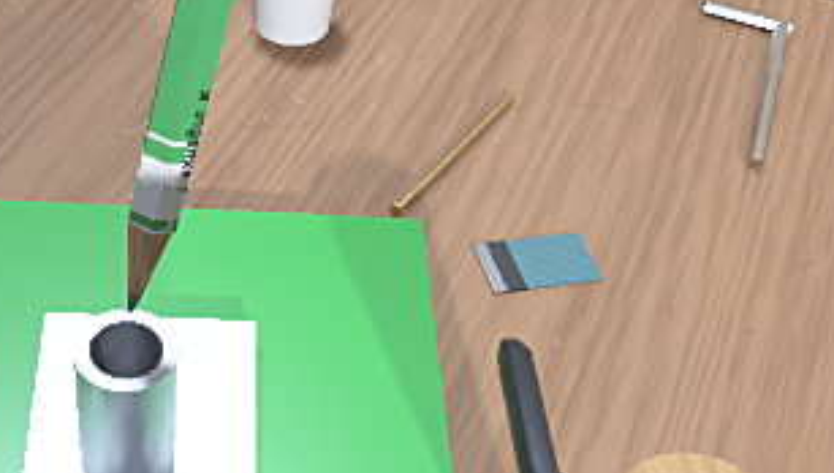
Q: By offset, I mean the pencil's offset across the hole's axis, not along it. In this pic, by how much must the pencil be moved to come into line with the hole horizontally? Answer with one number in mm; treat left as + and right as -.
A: +1 mm
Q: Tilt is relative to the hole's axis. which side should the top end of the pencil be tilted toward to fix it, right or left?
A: left
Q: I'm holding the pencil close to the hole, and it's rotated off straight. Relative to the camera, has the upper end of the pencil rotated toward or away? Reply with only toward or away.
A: away
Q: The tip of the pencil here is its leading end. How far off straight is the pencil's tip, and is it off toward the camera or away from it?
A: 18°, toward the camera
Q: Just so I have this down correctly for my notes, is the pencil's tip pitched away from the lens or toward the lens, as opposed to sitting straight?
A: Toward
